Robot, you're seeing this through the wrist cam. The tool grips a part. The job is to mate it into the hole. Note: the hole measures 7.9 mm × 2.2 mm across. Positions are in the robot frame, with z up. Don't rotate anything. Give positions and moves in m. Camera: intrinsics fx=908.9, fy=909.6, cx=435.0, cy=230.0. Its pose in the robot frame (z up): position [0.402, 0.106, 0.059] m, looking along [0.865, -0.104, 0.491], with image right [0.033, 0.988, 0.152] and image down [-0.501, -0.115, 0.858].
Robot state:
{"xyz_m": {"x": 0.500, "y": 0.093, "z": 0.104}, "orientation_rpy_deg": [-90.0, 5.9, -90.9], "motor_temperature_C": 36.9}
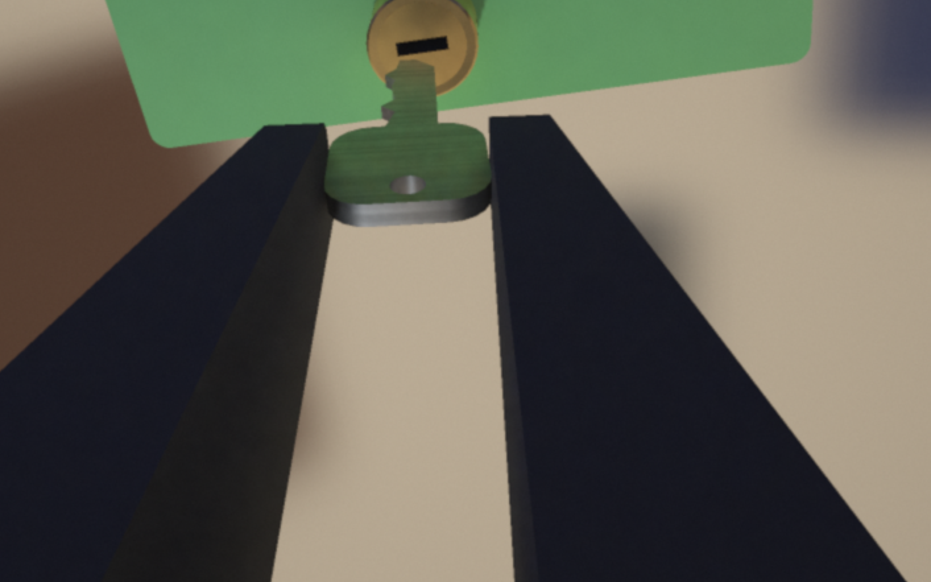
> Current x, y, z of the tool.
{"x": 0.500, "y": 0.093, "z": 0.104}
